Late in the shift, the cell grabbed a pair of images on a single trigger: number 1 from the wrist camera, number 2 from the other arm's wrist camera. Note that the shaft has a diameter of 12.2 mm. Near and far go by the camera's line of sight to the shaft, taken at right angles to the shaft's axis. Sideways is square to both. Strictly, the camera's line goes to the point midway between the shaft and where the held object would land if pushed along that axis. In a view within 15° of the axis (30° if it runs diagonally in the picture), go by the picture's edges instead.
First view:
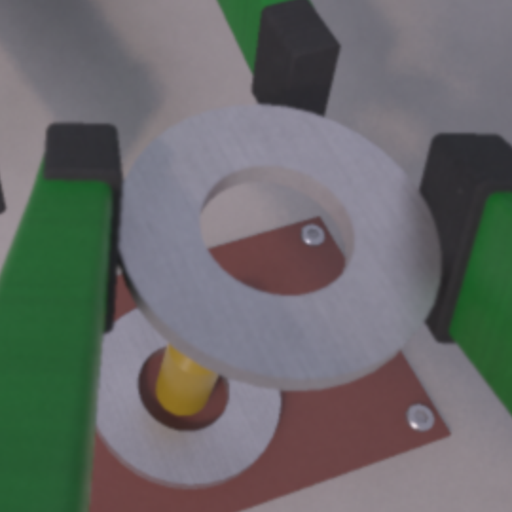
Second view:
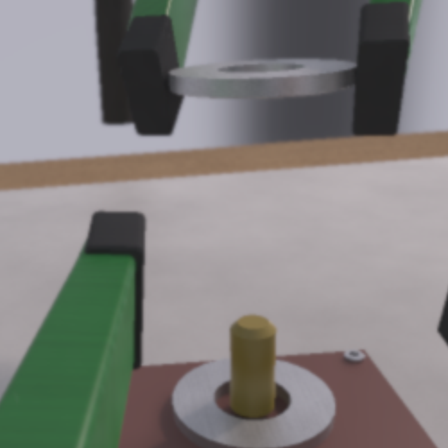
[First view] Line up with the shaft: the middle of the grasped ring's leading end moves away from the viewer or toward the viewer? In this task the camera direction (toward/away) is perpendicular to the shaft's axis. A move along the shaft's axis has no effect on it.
Away

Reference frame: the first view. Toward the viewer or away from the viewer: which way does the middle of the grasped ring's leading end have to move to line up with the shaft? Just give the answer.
Away

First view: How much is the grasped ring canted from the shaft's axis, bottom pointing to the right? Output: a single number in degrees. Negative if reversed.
0.0

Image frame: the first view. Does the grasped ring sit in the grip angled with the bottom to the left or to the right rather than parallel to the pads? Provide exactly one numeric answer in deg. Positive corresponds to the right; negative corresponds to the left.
0.0
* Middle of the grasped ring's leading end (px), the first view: (270, 243)
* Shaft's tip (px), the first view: (198, 343)
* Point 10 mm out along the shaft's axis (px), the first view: (206, 322)
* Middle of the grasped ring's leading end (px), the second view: (260, 85)
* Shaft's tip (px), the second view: (253, 321)
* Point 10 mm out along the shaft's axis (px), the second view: (253, 287)
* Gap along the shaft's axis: 5.89 cm
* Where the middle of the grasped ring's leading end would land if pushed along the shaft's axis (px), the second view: (257, 303)
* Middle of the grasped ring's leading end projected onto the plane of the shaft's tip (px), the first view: (205, 395)

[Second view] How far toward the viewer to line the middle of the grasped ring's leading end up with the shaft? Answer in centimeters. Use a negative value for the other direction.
1.12

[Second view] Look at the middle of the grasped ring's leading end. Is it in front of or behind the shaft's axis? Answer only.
Behind
